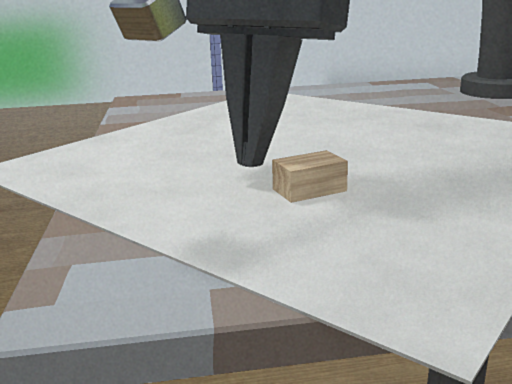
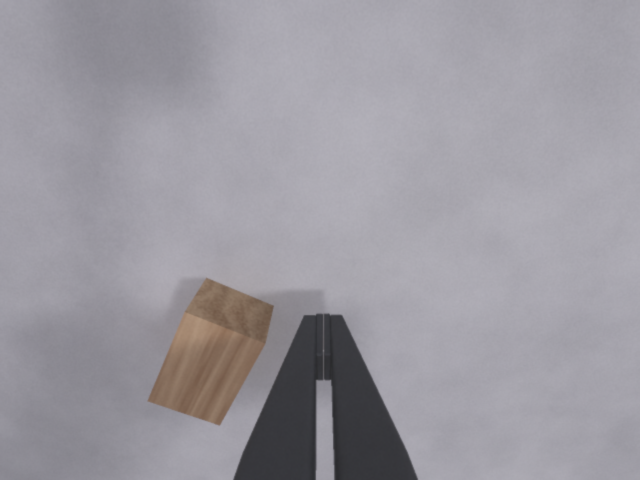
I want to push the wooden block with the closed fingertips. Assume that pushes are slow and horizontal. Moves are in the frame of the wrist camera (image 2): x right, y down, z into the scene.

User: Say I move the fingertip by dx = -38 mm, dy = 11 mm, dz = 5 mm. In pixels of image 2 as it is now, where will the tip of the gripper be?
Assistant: (228, 349)

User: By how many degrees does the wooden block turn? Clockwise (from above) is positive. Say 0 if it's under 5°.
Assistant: -25
